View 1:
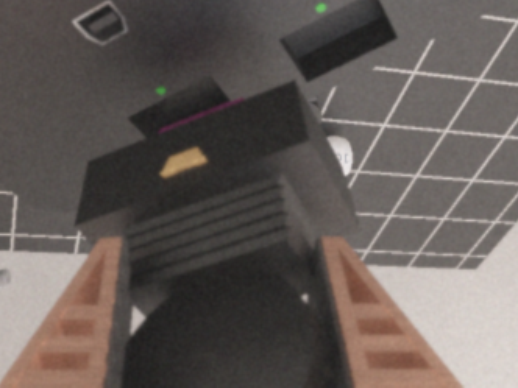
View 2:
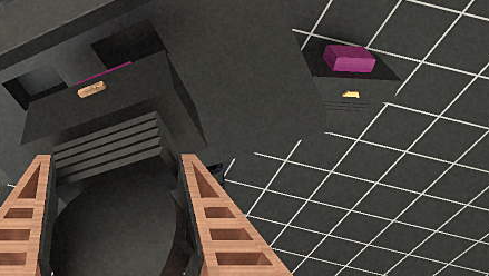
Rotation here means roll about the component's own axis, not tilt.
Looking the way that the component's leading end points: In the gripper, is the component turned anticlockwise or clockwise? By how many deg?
27° anticlockwise
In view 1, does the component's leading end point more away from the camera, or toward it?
away
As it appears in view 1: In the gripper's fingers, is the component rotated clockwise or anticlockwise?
anticlockwise
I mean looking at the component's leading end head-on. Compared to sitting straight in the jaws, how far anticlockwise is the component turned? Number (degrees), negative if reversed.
-27
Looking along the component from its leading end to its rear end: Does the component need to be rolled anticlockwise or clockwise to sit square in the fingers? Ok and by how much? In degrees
27° anticlockwise
